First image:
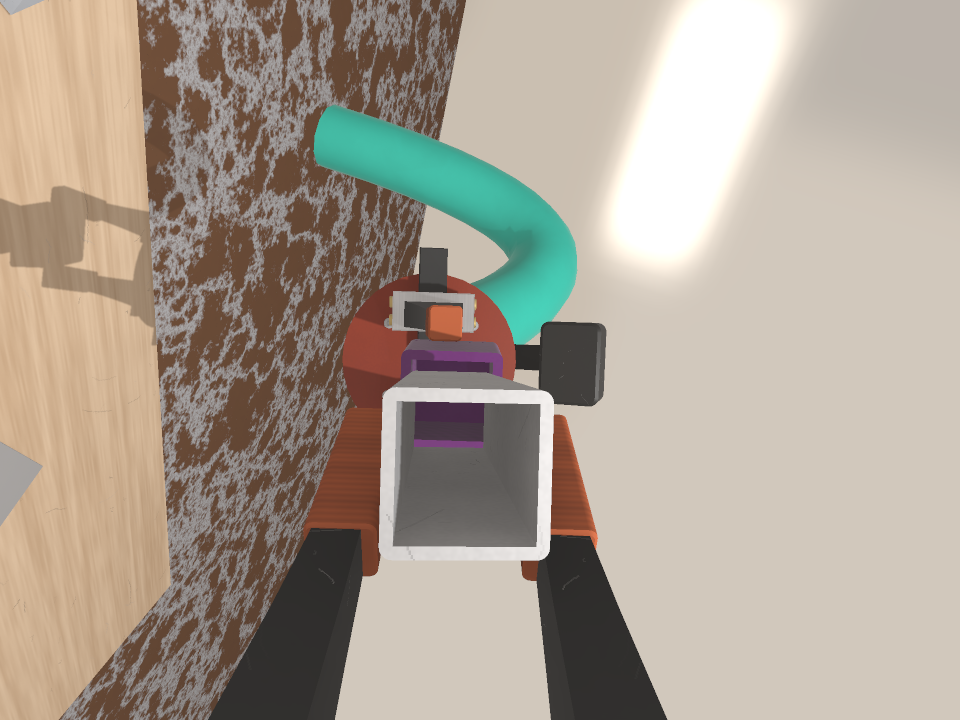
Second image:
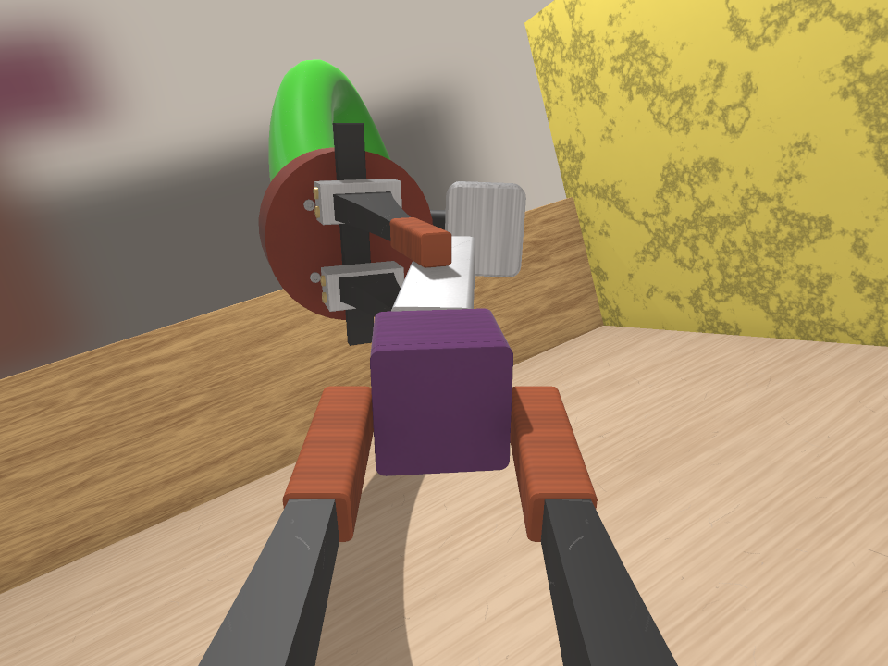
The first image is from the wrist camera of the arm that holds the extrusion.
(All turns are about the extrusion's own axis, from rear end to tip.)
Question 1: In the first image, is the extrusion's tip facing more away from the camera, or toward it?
away

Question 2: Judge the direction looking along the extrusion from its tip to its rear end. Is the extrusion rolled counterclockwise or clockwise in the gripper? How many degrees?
clockwise, 1°
